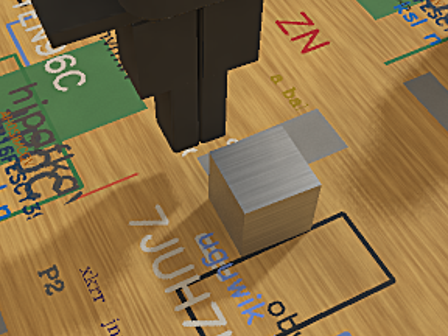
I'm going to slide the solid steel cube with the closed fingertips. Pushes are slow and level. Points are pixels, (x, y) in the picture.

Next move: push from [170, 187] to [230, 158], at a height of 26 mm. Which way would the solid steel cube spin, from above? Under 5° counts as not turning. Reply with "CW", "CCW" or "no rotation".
CW

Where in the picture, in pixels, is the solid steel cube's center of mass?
[261, 191]
